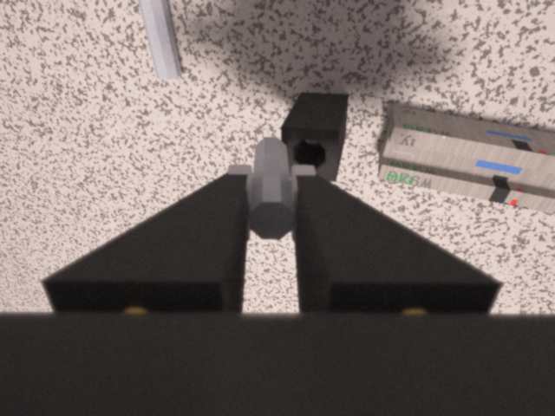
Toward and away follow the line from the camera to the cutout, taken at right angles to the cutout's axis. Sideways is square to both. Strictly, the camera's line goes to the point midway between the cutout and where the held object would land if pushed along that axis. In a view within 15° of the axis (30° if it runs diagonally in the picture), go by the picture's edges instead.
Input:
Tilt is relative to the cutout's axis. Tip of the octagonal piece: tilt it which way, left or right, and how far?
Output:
12° to the right
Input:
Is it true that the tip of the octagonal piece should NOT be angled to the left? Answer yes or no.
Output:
yes
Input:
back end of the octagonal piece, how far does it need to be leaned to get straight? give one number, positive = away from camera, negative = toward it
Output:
+12°
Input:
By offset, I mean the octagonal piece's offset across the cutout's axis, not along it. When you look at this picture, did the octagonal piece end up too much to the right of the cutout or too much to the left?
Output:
left
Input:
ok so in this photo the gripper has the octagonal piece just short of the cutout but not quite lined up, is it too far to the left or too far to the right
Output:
too far to the left
